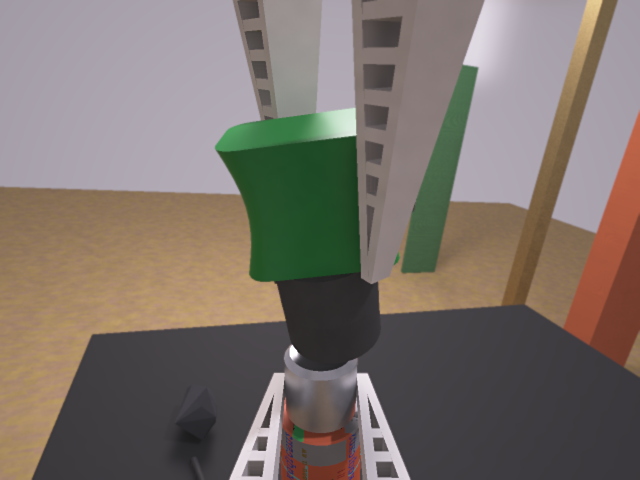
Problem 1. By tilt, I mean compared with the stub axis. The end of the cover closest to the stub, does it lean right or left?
It leans right.
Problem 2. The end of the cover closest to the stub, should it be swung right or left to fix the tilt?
It should be swung left.
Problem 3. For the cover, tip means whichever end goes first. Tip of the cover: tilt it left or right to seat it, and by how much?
Left by 7°
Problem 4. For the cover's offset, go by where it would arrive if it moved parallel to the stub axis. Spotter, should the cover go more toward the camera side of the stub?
Yes
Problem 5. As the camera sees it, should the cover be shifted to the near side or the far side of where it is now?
the near side
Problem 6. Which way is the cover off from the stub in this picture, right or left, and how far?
Right, 4.8 mm
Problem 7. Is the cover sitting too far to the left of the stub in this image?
No
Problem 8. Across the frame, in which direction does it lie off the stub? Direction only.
right
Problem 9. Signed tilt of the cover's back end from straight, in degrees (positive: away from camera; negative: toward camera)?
-12°
